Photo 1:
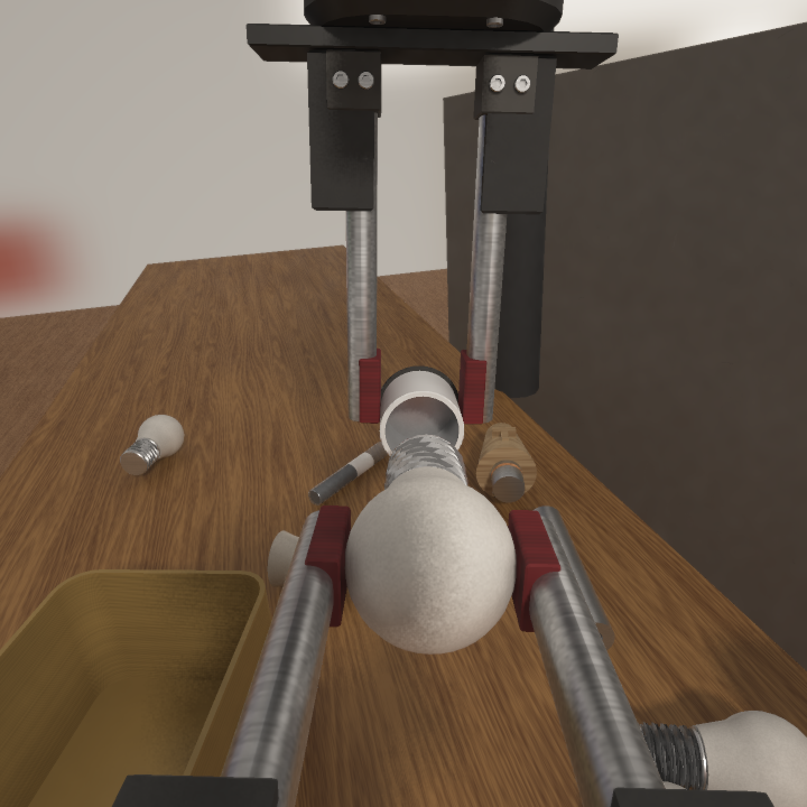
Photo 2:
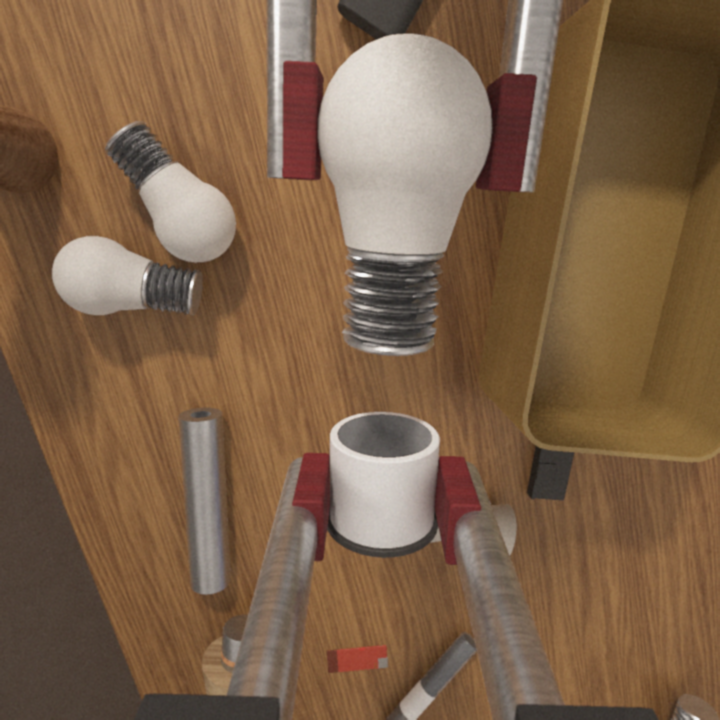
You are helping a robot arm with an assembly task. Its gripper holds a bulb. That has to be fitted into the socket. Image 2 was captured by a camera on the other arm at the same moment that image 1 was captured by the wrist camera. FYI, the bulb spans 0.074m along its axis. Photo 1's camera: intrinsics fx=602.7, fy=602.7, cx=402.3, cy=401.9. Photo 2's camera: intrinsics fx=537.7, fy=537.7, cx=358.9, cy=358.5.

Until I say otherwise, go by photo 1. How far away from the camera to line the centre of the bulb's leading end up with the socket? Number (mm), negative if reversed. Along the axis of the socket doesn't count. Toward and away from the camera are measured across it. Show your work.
Photo 1: leading end at (425, 468), socket at (422, 431)
Photo 2: leading end at (388, 342), socket at (384, 434)
Let g be the gap along the axis, d the offset away from photo 1's camera, and s the offset to the right in photo 1
s ≈ -0.5 mm
In photo 1 it looks 12.3 mm out along the axis: 0.37 g + 0.93 d = 12.3
In photo 2 it looks 25.2 mm out along the axis: 0.89 g + 0.44 d - 0.09 s = 25.2
Solving: g = 27.0 mm, d = 2.5 mm
Answer: -2.5

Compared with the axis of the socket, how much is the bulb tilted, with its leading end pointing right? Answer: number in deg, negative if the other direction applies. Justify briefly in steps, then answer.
Leading end at (425, 468)
50 mm back along its center line: (429, 554)
If it were straight, that would be at (436, 554)
The difference has a component of 6.8 px left
At about 3.99 px/mm, that's 6.8 / 3.99 = 1.7 mm
Its tail end leans asin(1.7 / 50) = 2° that way, so its leading end points right
Answer: 2

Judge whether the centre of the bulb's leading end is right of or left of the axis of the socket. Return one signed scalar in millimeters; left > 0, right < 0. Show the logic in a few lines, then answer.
Leading end at (425, 468), socket at (422, 431)
Gap along the axis ≈ 27.1 mm
Pushed straight in, it lands at (421, 437)
Its miss has a component of 1.3 px left
Scale that way ≈ 2.7 px/mm
Offset = 1.3 / 2.7 = 0.5 mm
Answer: 0.5
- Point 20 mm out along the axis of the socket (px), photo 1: (425, 453)
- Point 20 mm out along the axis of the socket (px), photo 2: (387, 369)
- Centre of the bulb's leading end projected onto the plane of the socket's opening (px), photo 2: (385, 430)
